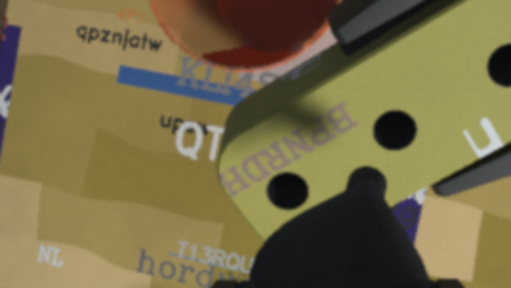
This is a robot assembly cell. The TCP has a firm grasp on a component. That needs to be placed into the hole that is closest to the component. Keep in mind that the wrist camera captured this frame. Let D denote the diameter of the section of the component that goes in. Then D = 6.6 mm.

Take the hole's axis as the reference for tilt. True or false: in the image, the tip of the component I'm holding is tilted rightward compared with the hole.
True

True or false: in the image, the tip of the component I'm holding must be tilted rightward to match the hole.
False

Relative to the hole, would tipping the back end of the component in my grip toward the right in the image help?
Yes

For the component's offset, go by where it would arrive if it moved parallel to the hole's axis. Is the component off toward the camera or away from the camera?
away from the camera

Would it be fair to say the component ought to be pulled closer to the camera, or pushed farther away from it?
pulled

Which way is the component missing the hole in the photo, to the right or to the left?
It's missing it to the left.

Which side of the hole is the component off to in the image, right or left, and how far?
Left, 5 mm

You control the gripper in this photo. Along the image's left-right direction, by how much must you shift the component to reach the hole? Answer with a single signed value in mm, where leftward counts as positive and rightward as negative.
-5 mm
